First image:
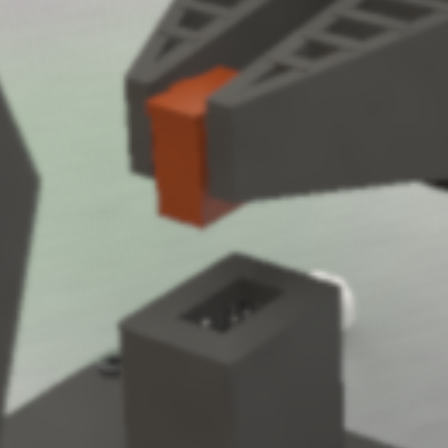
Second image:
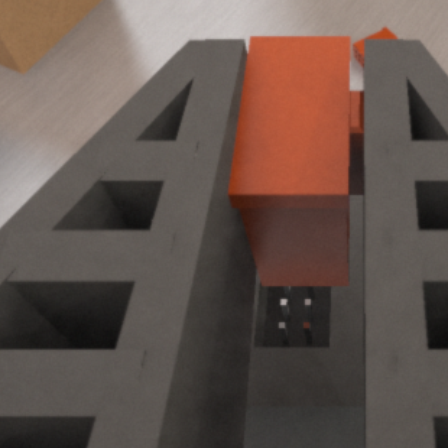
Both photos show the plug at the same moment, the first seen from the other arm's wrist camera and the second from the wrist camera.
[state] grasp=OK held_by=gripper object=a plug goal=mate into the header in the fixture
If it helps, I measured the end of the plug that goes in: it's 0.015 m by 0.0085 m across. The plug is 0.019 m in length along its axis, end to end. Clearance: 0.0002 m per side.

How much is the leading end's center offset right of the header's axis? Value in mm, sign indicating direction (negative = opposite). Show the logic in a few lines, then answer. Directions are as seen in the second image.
Leading end at (309, 220), header at (295, 285)
Gap along the axis ≈ 16.3 mm
Pushed straight in, it lands at (317, 284)
Its miss has a component of 22.1 px right
Scale that way ≈ 8.07 px/mm
Offset = 22.1 / 8.07 = 2.7 mm
Answer: 2.7
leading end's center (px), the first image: (212, 205)
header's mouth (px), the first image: (232, 304)
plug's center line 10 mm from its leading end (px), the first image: (210, 145)
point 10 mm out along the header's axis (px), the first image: (229, 246)
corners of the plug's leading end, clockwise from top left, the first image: (157, 217), (222, 181), (266, 194), (202, 231)
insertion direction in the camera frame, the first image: [-0.05, 0.91, 0.41]
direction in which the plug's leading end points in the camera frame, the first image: [-0.05, 0.91, 0.40]
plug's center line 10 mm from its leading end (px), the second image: (302, 167)
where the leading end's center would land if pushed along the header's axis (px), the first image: (217, 300)
